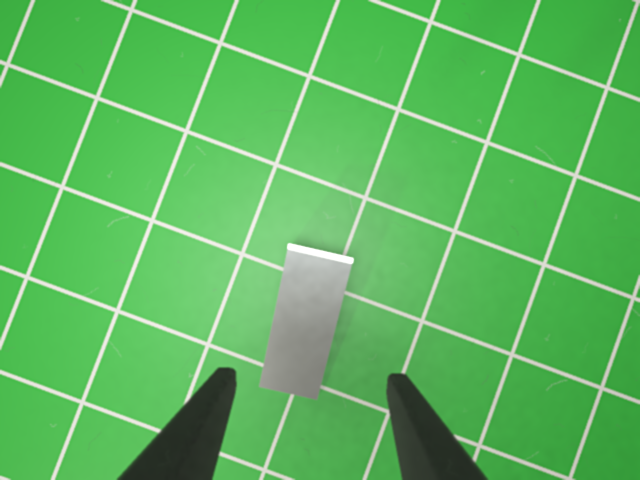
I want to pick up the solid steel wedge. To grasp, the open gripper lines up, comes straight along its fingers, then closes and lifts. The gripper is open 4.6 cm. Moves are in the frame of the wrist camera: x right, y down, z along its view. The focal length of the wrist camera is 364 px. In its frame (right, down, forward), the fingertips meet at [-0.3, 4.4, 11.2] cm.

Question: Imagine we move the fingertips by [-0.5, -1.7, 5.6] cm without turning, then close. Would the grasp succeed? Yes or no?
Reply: Yes

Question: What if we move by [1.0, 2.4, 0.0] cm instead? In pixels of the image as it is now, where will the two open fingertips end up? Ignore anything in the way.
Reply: [270, 458] and [420, 463]

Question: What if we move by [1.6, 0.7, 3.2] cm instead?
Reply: [295, 365] and [412, 369]

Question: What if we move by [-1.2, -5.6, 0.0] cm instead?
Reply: [197, 196] and [347, 202]

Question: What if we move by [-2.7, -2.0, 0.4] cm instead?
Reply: [154, 312] and [300, 317]

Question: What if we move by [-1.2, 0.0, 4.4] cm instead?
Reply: [231, 340] and [339, 343]

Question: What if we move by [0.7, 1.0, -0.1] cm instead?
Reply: [257, 412] and [409, 418]

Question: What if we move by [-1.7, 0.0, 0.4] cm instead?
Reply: [186, 374] and [331, 379]
